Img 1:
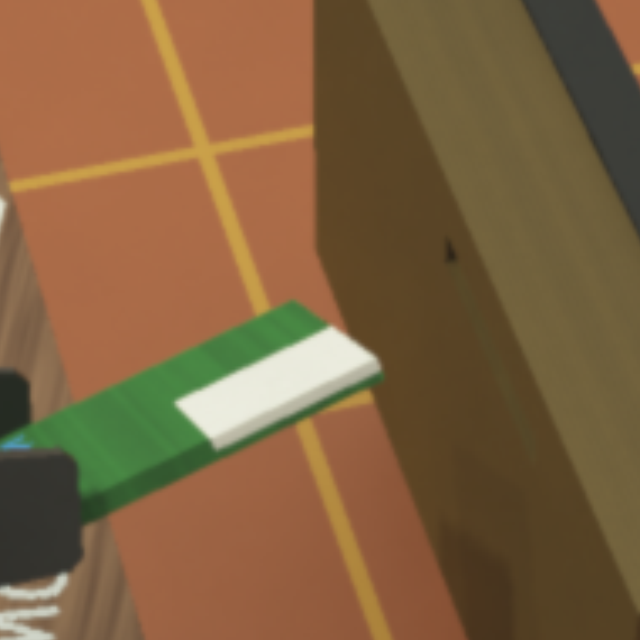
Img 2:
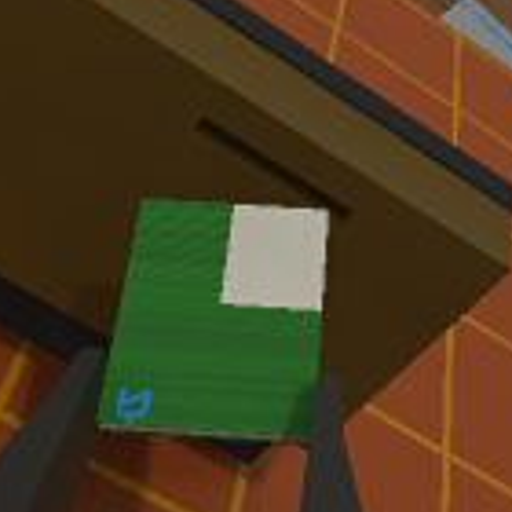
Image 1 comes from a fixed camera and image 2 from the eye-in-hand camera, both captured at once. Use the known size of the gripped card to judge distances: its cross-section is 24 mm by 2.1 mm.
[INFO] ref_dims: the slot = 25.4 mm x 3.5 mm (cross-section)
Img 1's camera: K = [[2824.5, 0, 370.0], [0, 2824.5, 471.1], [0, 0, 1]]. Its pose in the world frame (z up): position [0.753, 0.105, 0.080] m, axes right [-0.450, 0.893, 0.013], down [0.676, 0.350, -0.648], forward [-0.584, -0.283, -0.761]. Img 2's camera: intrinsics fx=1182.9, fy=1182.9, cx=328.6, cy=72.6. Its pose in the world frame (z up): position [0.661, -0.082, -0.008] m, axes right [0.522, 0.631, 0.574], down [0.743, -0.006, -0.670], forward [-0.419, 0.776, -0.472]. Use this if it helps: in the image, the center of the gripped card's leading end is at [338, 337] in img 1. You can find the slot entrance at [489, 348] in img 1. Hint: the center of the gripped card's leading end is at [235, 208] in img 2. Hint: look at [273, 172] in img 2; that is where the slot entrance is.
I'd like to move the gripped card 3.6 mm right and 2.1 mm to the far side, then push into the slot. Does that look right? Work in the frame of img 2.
No. Tilt the gripped card's rear end 6° left and 13° to the near side, pivoting on its leading end. Twist it 32° clockwise, as seen from its rear end. Then make that move, and guide it straight in.
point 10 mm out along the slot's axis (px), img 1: [378, 370]
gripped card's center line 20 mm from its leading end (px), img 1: [131, 436]
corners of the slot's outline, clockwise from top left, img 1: [446, 234], [536, 441], [534, 468], [445, 261]
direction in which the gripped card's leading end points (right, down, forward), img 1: [0.88, -0.44, 0.17]
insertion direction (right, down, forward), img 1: [0.96, -0.20, 0.19]
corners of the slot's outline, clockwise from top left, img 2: [203, 116], [353, 211], [339, 226], [190, 132]
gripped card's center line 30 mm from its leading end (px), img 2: [207, 418]
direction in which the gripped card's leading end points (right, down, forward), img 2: [0.05, -0.70, 0.71]
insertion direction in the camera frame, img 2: [0.11, -0.51, 0.85]
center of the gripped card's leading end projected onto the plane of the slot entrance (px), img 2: [251, 153]
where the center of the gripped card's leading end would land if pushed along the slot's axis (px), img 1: [475, 309]

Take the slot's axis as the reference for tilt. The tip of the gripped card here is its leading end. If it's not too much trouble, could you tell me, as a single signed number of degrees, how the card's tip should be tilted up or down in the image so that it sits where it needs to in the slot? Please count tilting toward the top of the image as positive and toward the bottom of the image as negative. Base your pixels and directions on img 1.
-14°

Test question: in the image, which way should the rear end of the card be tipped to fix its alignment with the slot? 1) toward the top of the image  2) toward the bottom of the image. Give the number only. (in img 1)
1
